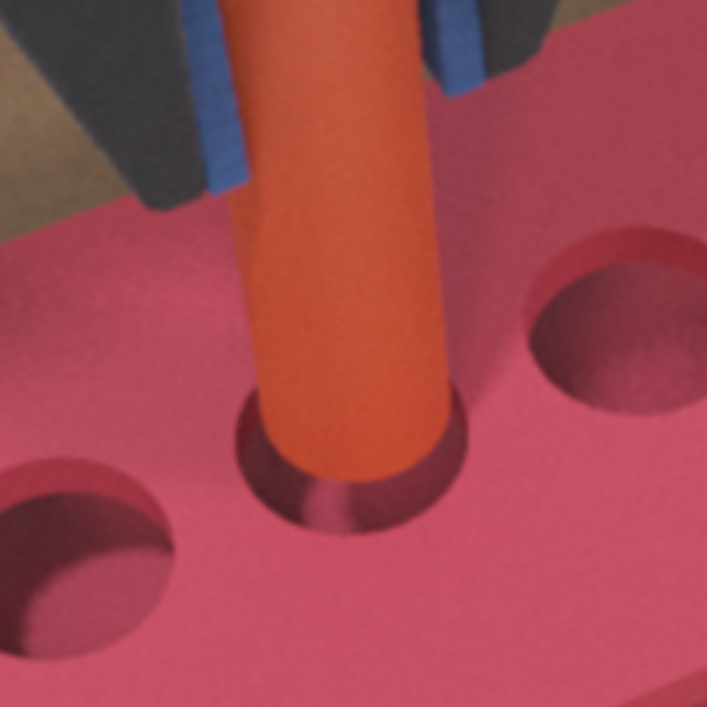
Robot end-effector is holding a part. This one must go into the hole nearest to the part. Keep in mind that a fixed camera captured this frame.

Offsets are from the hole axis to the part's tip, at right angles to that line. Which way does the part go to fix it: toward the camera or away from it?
Toward the camera, 0.8 mm.
